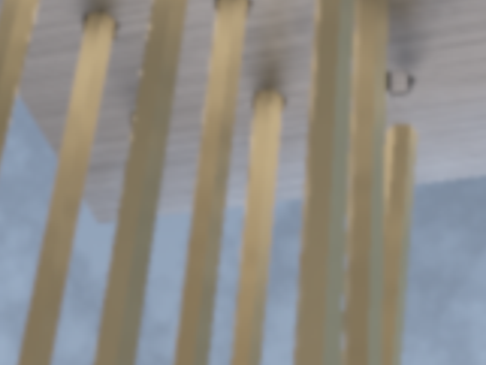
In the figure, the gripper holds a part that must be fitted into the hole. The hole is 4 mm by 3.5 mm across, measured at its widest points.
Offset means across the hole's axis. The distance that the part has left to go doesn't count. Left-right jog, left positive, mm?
1 mm

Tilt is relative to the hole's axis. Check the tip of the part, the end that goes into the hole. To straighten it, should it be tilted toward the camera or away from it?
Away from it

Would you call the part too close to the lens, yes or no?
Yes

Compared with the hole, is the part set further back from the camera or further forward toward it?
Further forward

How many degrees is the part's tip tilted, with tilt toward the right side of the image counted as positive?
3°

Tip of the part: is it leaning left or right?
Right.
